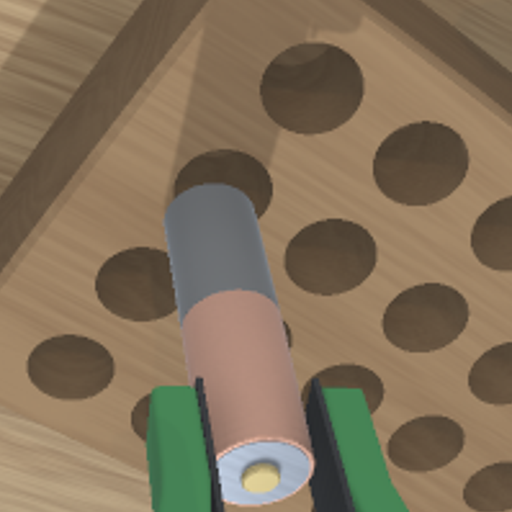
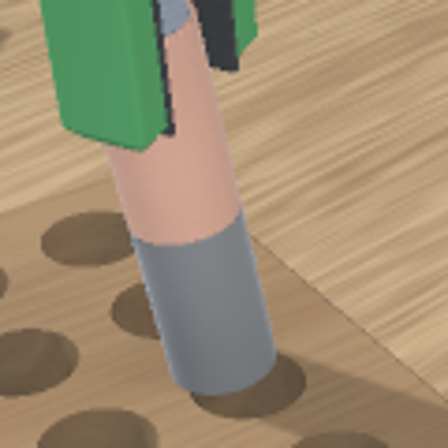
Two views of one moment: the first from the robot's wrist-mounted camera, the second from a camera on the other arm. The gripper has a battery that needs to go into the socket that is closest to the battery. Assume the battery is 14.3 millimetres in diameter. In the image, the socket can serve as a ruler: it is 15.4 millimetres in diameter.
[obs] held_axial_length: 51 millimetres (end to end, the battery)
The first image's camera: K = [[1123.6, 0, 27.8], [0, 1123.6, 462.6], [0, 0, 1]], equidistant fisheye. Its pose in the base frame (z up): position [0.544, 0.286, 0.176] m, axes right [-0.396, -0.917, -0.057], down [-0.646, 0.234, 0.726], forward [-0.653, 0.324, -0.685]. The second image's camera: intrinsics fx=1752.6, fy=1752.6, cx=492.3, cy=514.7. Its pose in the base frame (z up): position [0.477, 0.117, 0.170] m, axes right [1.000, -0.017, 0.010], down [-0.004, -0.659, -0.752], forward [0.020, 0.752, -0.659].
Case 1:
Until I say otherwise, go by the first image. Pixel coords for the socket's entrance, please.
(223, 192)
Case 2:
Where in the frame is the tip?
(209, 218)
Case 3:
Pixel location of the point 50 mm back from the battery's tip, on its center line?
(259, 474)
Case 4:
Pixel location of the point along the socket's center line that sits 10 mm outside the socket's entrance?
(228, 228)
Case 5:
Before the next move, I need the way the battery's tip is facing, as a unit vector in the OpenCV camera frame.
[-0.02, -0.79, 0.62]
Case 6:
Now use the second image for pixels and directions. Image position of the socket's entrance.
(247, 383)
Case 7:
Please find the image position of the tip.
(224, 363)
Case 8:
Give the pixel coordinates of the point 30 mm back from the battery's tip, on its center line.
(173, 170)
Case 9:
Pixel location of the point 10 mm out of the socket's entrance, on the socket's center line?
(241, 321)
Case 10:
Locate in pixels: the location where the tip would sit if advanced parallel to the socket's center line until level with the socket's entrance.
(224, 368)
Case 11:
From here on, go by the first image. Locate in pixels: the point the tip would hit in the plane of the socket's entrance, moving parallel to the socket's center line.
(208, 215)
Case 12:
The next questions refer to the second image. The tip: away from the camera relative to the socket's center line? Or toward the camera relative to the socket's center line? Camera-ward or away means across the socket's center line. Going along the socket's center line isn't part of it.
away
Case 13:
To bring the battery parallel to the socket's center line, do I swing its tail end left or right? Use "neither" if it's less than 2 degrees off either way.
right
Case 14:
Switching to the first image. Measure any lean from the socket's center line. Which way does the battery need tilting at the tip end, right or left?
Right
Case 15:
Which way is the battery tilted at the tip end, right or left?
Left
